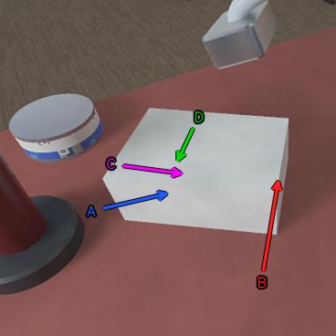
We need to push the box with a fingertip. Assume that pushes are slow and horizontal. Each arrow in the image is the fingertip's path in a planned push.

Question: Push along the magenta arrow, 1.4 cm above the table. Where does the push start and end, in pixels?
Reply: From (123, 165) to (180, 173)

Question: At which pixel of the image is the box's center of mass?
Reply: (209, 167)

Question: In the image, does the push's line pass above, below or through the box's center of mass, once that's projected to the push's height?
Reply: Through it

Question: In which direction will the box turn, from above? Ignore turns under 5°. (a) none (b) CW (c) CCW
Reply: a
